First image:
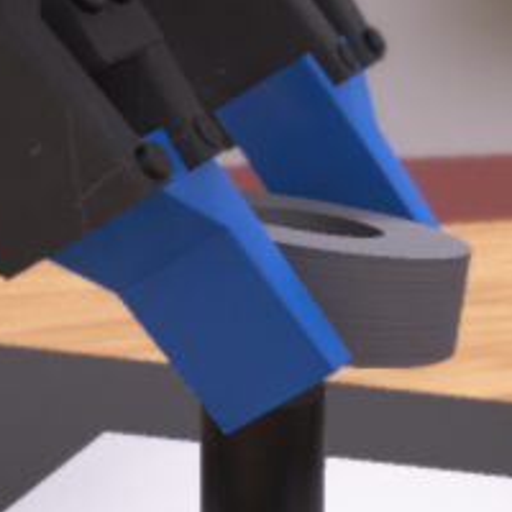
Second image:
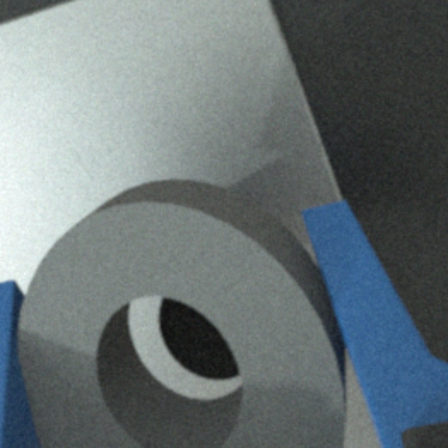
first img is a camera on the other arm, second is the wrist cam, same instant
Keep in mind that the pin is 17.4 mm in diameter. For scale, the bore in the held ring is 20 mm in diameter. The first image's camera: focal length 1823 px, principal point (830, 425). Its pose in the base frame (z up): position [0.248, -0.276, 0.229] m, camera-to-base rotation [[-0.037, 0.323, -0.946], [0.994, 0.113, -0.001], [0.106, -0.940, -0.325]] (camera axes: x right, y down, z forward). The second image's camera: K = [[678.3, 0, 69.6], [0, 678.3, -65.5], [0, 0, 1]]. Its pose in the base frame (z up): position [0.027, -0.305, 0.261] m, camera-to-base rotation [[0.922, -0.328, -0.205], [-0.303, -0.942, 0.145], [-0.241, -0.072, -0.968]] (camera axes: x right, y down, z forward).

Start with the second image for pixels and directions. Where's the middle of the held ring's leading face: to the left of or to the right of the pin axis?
Left
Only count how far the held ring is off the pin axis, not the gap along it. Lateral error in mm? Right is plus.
-3 mm
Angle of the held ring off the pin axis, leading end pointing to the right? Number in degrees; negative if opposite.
9
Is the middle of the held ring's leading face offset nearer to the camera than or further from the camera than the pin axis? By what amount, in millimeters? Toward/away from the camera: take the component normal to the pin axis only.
3 mm nearer
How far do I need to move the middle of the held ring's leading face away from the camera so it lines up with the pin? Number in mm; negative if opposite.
3
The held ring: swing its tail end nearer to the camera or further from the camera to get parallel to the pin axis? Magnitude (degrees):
2° further
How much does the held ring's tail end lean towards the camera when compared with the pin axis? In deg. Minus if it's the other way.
2
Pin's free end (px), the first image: (263, 389)
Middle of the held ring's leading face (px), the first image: (296, 328)
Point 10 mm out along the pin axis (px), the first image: (264, 321)
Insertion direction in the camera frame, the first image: [-0.11, 0.94, 0.33]
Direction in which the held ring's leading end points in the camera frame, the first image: [-0.20, 0.96, 0.20]
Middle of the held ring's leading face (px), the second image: (191, 328)
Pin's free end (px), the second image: (210, 325)
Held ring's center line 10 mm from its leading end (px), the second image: (175, 357)
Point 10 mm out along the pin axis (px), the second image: (208, 357)
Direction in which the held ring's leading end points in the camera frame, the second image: [0.38, 0.11, 0.92]
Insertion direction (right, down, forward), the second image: [0.24, 0.07, 0.97]
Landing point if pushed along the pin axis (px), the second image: (194, 301)
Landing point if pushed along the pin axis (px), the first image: (295, 389)
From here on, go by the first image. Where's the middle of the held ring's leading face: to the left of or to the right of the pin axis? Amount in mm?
4 mm right
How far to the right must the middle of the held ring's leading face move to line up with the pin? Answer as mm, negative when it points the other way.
-4
